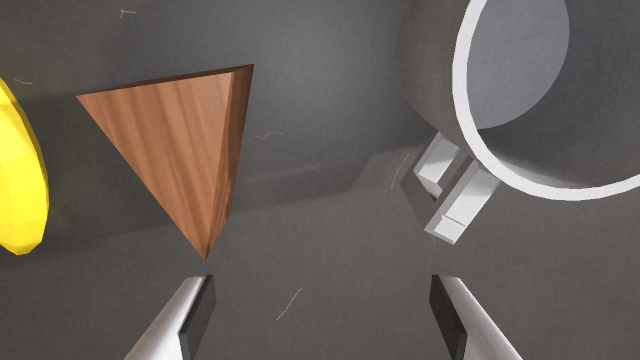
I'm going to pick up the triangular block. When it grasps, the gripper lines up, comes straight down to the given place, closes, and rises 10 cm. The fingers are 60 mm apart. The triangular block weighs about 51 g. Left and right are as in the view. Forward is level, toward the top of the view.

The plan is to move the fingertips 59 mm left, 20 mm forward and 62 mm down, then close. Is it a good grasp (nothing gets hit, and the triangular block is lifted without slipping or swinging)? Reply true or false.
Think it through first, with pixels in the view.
Open fingertips: [109, 154] and [252, 154]
Their height above the table: 23 mm
Way in: clear.
The fingers overlap it by 21 mm from their tips.
Width at the pads: 33 mm
Once gripped, the pads press on it about 20° from head-on.
Weight: about 51 g
Center of mass: [192, 135], 8 mm horizontally from the middle of where it's gripped
The pads can hold that.
Answer: true
